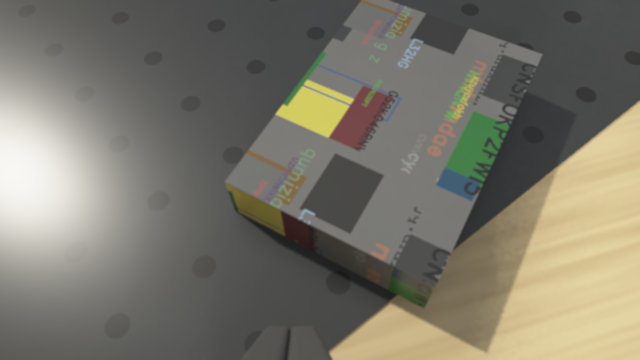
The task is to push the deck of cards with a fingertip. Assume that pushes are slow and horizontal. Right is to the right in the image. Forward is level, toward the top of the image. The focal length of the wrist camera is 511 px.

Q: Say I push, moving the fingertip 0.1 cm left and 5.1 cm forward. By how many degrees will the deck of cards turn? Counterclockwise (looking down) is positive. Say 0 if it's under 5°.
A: -12

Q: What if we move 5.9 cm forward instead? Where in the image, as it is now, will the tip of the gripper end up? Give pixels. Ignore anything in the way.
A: [296, 157]

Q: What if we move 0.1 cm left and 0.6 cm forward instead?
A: [289, 322]

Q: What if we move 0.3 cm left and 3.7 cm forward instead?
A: [285, 219]

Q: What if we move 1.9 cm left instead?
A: [220, 343]
